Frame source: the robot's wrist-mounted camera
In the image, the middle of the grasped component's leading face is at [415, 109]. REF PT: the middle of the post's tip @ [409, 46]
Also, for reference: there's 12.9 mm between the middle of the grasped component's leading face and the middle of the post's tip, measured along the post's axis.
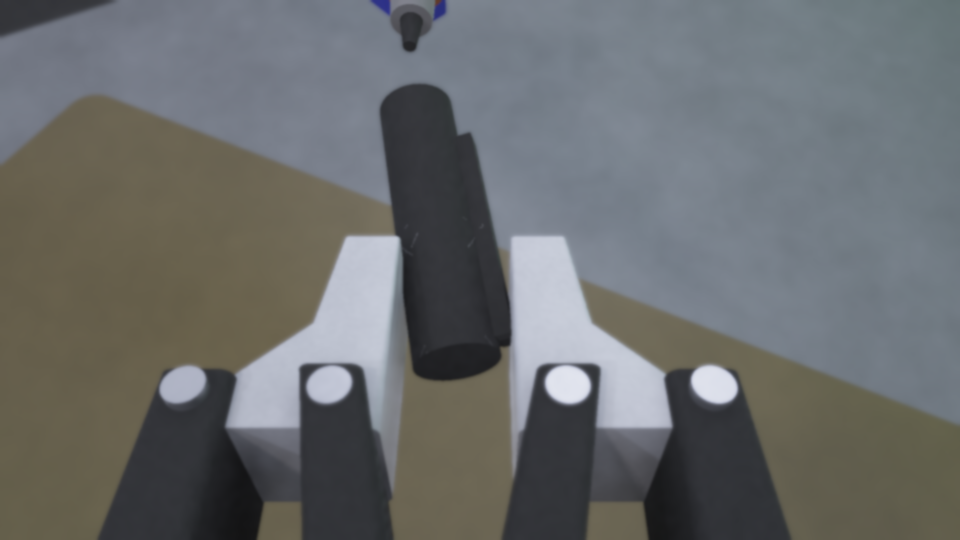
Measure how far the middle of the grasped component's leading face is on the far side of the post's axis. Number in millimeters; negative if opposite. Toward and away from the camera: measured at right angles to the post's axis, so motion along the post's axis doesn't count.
+1
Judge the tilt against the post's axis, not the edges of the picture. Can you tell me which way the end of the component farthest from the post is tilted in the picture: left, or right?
Right
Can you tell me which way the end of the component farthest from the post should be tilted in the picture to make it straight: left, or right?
Left
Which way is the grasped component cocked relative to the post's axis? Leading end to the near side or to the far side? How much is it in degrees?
1° to the far side
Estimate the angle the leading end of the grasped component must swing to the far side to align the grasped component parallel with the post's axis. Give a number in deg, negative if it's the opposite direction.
-1
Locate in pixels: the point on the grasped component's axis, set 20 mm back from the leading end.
[432, 210]
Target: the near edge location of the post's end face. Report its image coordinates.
[409, 41]
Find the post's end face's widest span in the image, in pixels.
15
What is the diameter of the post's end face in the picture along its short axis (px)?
11
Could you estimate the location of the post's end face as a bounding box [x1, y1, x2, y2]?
[402, 41, 416, 52]
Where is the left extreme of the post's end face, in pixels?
[402, 46]
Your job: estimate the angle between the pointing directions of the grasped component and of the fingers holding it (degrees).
16
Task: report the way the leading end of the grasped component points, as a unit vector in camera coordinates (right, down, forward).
[-0.17, -0.85, 0.50]
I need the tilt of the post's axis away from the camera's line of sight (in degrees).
42
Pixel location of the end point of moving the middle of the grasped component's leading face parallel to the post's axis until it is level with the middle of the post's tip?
[419, 51]
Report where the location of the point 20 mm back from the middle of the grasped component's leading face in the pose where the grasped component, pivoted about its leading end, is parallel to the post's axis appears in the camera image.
[409, 211]
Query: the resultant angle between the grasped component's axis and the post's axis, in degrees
10
